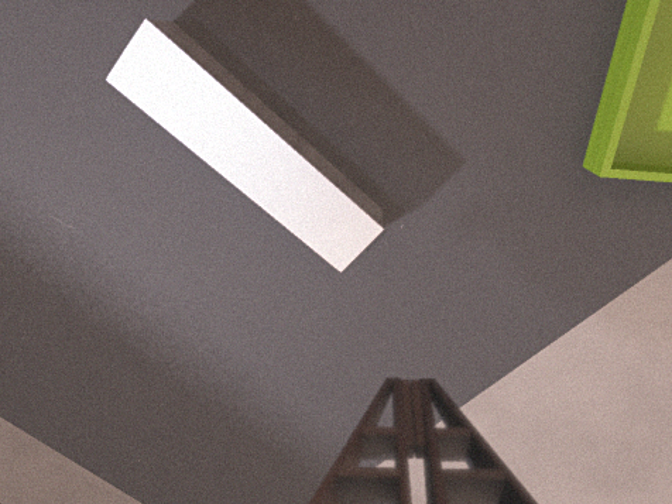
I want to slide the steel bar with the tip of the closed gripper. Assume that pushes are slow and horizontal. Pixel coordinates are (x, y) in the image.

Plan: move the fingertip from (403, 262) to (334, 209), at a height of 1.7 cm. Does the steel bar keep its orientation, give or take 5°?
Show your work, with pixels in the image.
In the image, it goes mostly left.
The center of mass is at (260, 151).
The push's line passes through the center of mass.
Pushing left, through the center of mass, slides it with almost no turn.
Answer: Yes
